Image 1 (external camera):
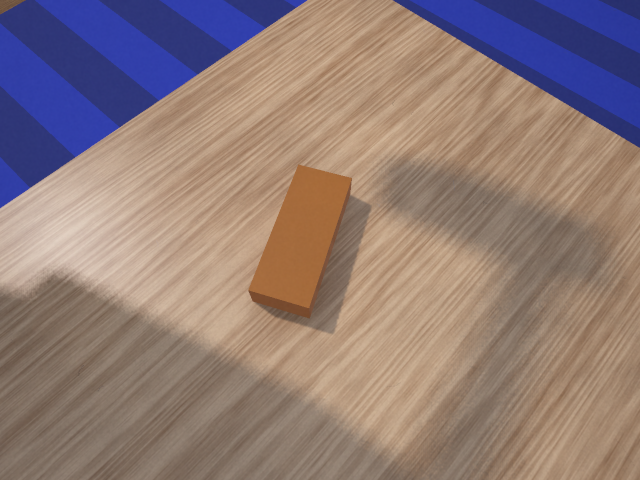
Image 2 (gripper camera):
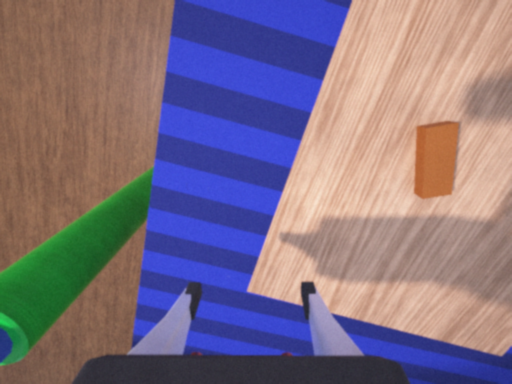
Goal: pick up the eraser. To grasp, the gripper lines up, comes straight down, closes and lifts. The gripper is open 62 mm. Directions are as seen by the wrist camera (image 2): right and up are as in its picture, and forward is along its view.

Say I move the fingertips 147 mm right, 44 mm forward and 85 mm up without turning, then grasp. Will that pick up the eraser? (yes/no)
yes
